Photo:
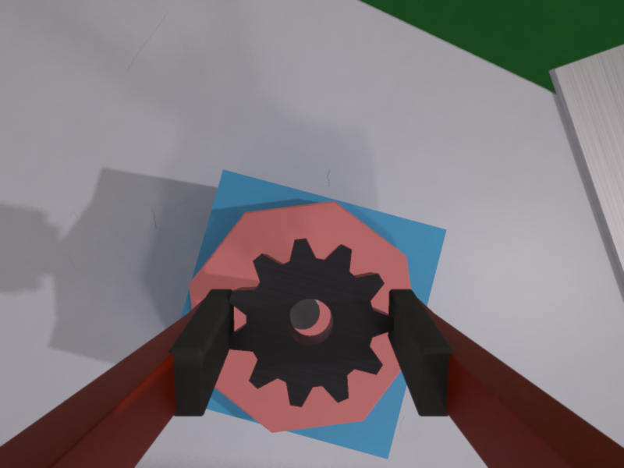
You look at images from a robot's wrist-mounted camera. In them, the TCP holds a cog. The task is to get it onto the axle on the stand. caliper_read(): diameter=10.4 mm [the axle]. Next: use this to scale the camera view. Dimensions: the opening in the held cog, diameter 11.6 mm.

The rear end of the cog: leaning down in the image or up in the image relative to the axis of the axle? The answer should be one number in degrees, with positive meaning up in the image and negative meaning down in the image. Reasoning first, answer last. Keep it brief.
Leading end at (310,315)
10 mm back along its center line: (310,319)
If it were straight, that would be at (310,319)
The difference has a component of 0.0 px down in the image
At about 3.79 px/mm, that's 0.0 / 3.79 = 0.0 mm
Its rear end leans asin(0.0 / 10) = 0° that way
So: 0
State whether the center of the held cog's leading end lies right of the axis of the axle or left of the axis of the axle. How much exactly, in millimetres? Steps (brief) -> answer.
Leading end at (310,315), axle at (302,312)
Gap along the axis ≈ 6.8 mm
Pushed straight on, it lands at (310,312)
Its miss has a component of 7.8 px right
Scale that way ≈ 3.35 px/mm
Offset = 7.8 / 3.35 = 2.3 mm
So: 2.3 mm right
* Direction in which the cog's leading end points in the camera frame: [0.00, 0.06, 1.00]
